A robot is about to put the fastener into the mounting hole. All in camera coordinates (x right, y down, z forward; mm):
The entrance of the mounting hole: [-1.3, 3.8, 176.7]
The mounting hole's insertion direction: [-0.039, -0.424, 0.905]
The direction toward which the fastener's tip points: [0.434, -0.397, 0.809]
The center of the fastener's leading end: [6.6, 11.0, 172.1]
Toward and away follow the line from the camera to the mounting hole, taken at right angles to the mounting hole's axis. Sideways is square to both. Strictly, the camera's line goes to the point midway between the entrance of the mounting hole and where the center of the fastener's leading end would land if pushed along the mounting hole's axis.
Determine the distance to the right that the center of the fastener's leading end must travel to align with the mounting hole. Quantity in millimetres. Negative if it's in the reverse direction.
-7.1
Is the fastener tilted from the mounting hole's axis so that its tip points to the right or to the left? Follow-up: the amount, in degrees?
28 degrees right
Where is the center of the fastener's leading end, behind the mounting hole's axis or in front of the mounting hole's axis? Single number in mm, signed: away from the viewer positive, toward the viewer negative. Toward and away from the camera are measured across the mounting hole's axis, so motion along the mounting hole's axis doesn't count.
+5.4
